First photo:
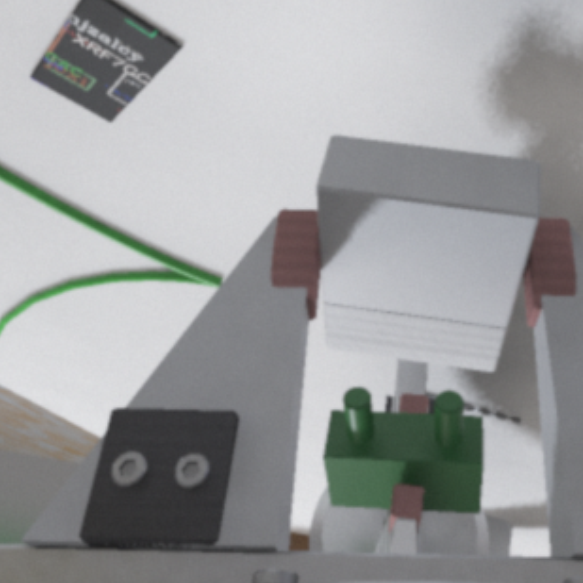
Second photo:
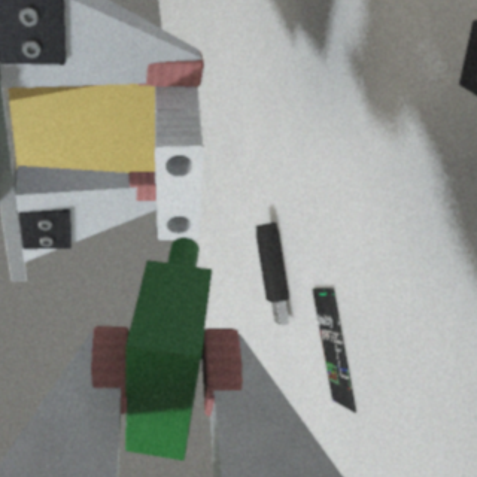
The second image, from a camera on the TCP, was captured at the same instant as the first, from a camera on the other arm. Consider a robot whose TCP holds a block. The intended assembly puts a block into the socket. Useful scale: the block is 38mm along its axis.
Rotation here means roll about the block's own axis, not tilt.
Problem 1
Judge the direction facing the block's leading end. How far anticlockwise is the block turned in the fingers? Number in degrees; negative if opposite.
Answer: 0
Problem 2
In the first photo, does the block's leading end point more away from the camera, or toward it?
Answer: toward
